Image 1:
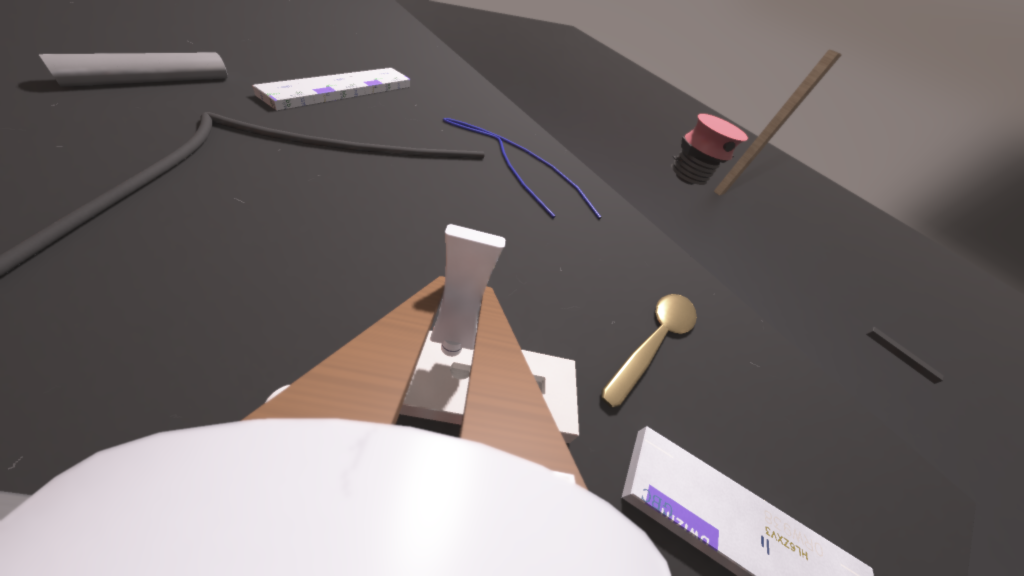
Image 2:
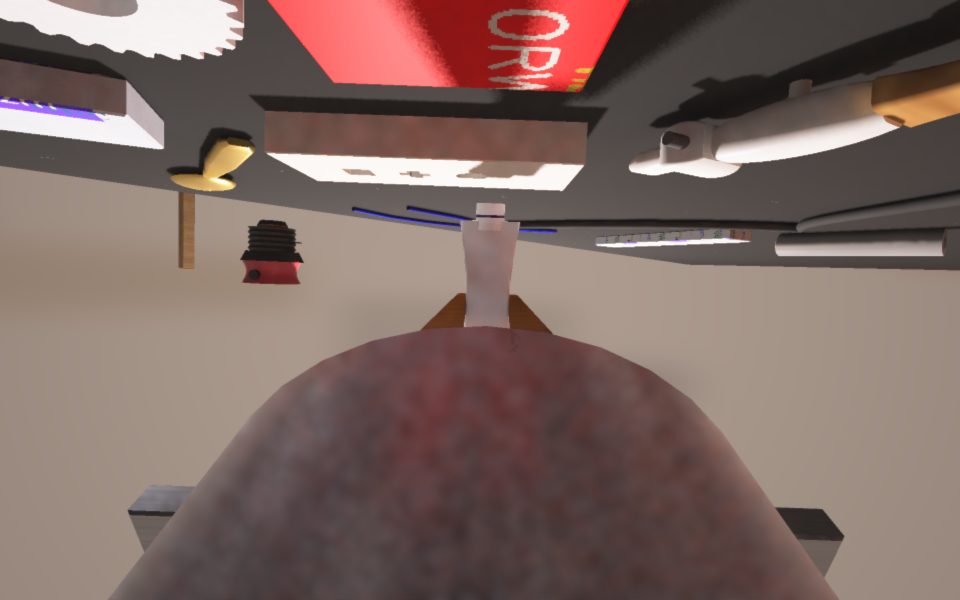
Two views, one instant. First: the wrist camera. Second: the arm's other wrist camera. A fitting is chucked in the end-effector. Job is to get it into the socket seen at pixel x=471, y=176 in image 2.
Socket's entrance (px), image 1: (461, 369)
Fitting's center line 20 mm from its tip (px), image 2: (488, 263)
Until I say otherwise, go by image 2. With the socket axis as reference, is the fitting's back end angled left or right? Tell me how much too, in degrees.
1° right
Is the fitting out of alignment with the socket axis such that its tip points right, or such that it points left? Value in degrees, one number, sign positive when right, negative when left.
-1
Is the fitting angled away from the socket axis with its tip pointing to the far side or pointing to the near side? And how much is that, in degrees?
7° to the near side
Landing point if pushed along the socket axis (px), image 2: (491, 180)
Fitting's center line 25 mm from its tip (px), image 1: (459, 311)
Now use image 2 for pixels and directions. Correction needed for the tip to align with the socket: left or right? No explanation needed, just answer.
Left
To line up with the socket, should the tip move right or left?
Left
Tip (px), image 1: (451, 348)
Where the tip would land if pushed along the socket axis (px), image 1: (449, 356)
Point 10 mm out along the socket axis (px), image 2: (470, 208)
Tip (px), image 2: (490, 203)
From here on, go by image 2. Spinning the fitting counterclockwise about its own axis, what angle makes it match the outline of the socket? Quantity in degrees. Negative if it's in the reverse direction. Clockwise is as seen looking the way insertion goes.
1
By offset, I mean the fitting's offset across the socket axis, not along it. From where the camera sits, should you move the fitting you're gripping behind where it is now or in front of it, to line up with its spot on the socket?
In front
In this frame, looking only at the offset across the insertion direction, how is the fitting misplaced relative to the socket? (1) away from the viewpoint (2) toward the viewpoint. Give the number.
1
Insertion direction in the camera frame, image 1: [-0.25, 0.64, 0.73]
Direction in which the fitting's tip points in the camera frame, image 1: [-0.25, 0.72, 0.64]
